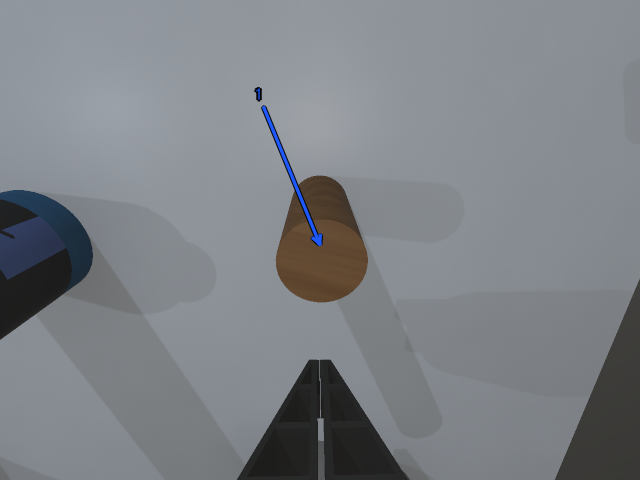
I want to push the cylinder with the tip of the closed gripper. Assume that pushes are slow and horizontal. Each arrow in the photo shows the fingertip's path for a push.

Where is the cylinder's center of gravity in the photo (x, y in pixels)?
(320, 225)
